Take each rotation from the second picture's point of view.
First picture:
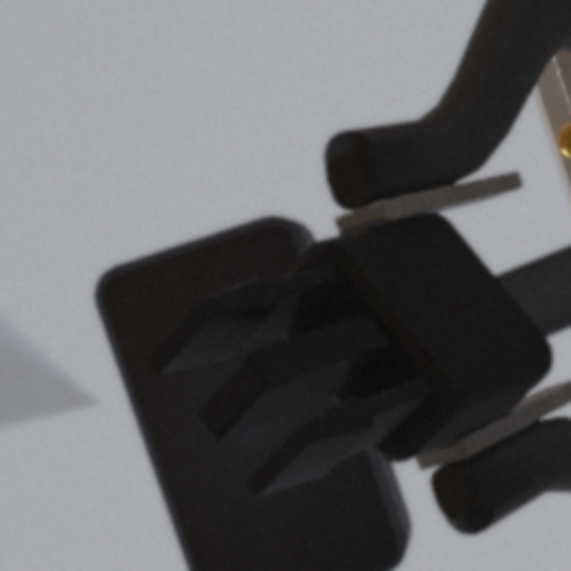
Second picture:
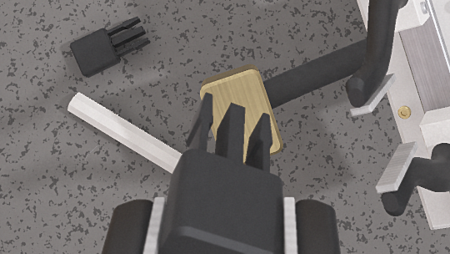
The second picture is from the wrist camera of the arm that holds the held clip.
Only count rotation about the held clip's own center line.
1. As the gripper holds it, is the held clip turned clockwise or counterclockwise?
Clockwise
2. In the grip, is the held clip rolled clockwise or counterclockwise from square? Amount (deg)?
Clockwise, 24°
